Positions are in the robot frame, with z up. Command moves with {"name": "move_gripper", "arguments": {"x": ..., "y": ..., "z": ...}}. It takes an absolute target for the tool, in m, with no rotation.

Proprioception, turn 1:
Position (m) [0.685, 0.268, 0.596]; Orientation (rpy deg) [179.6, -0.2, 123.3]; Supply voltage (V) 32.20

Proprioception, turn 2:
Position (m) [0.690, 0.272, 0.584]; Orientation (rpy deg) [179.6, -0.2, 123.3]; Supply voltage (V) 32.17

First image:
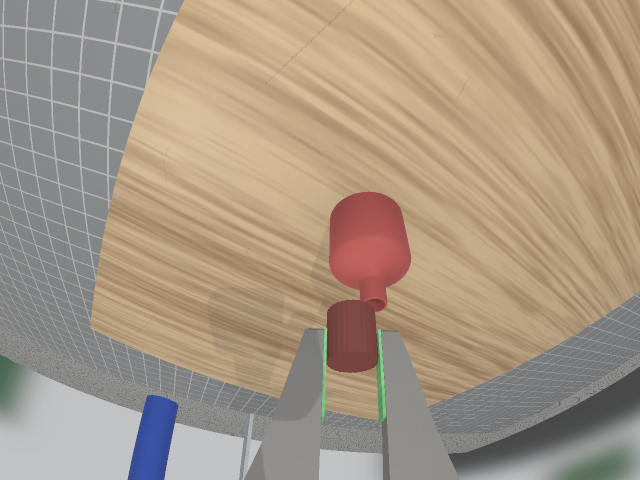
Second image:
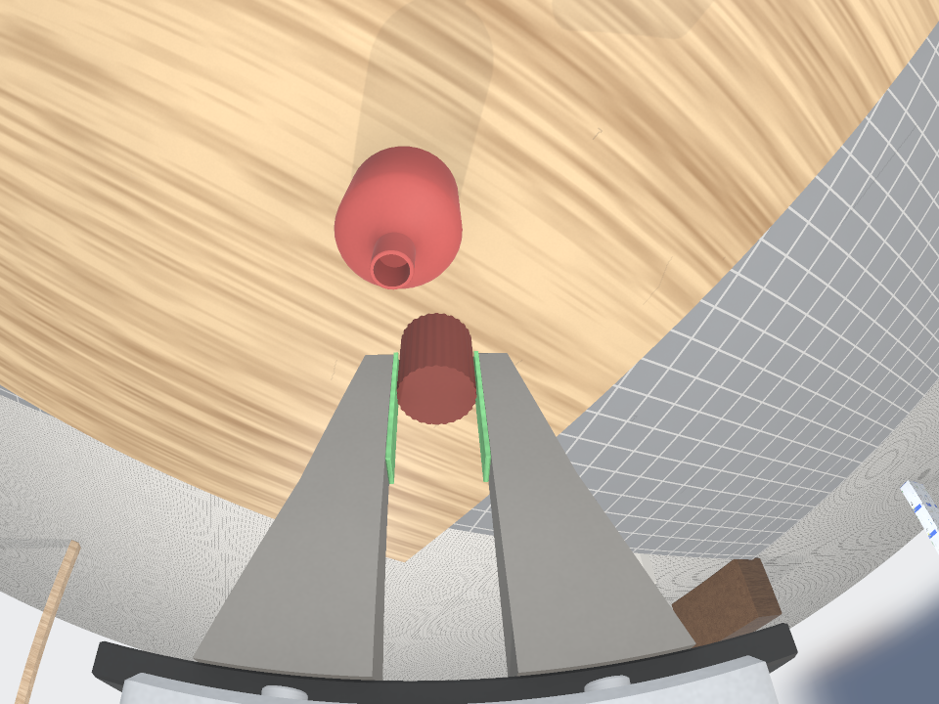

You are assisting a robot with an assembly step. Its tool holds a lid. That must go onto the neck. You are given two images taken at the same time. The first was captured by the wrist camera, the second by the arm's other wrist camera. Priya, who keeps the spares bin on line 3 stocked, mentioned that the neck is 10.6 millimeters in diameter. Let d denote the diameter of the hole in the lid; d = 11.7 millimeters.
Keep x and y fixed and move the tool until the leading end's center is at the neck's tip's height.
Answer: {"name": "move_gripper", "arguments": {"x": 0.690, "y": 0.272, "z": 0.572}}
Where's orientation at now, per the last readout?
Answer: [179.6, -0.2, 123.3]
